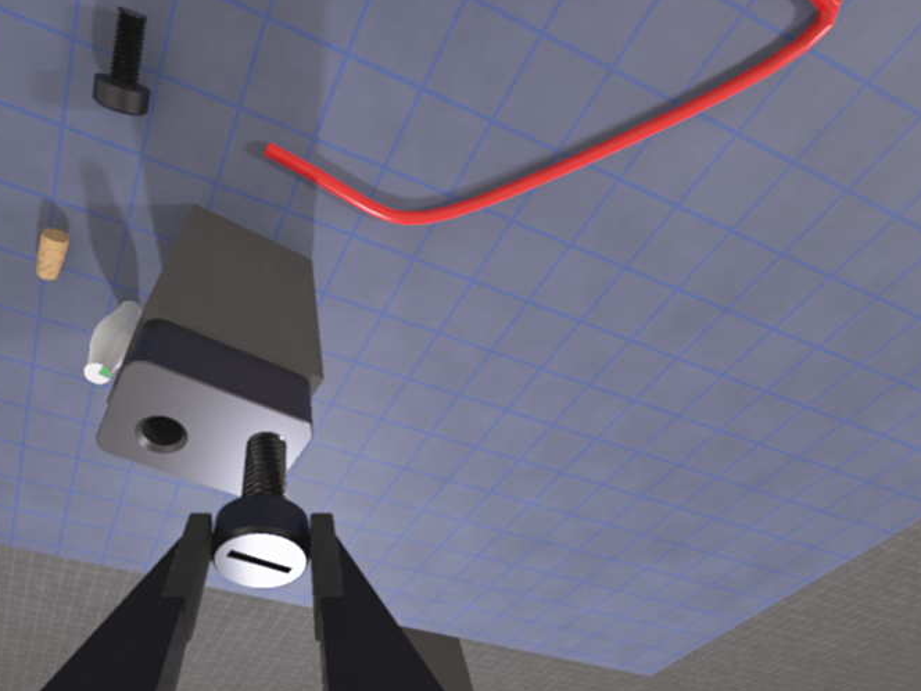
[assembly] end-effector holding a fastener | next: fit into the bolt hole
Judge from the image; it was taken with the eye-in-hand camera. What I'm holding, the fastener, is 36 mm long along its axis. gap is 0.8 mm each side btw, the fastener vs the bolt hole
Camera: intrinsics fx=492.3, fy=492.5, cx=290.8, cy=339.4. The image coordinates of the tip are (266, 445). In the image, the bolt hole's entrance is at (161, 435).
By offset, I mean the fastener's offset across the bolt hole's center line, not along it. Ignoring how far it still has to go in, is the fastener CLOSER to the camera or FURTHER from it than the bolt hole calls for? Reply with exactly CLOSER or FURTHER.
CLOSER
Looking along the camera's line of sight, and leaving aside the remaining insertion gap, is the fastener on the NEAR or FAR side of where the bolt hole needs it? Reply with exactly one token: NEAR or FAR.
NEAR
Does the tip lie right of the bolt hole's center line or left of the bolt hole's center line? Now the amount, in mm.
Right, 32 mm
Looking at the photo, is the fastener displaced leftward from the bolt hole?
No
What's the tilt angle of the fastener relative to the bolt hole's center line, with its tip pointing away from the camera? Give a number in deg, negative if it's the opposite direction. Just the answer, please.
0
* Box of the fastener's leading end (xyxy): [246, 430, 286, 459]
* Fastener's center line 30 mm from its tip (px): (261, 538)
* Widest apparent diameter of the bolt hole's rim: 43 px
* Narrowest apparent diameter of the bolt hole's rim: 30 px
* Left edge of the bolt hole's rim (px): (140, 431)
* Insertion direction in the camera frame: [-0.01, -0.55, 0.83]
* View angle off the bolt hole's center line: 46°
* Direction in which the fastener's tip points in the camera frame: [0.00, -0.56, 0.83]
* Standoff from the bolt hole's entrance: 15 mm
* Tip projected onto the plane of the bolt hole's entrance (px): (268, 408)
